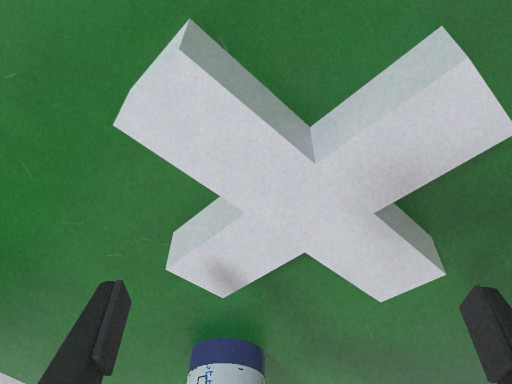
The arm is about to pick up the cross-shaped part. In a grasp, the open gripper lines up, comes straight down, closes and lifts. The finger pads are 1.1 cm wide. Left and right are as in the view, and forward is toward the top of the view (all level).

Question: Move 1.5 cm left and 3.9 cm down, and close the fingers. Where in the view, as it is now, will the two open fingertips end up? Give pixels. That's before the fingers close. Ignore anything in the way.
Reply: [112, 188] and [375, 192]

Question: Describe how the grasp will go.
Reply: A finger hits the cross-shaped part on the way in.
